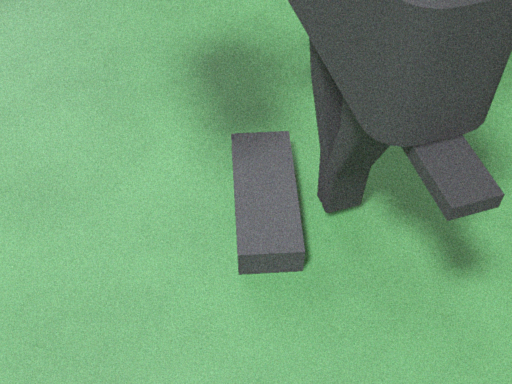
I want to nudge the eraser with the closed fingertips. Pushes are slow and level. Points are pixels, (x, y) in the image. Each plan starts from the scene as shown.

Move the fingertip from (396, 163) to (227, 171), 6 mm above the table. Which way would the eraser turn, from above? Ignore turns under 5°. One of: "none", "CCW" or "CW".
CCW

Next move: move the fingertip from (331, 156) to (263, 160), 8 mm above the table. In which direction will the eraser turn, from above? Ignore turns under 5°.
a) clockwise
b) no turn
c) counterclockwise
c

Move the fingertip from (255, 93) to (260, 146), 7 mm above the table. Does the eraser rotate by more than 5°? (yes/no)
no

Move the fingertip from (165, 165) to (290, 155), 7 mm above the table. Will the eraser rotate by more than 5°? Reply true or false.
true

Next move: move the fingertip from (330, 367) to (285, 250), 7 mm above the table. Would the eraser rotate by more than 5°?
No.

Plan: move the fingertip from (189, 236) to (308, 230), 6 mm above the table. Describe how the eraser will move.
It slides, and turns counterclockwise by about 55° (seen from above).

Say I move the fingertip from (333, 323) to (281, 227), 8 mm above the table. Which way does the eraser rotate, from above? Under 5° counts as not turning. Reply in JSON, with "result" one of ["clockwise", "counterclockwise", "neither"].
{"result": "neither"}

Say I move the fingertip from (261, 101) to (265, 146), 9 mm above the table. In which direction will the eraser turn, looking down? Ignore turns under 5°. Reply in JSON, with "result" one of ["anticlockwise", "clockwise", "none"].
{"result": "none"}

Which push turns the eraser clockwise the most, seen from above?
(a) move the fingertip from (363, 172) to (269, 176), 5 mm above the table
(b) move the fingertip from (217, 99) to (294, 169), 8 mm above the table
(b)
